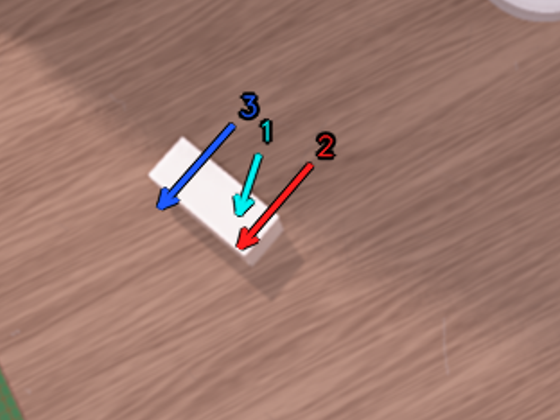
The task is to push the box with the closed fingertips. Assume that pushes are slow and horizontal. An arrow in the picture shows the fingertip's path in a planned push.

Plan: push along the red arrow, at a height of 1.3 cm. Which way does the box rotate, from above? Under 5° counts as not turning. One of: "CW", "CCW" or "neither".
CW
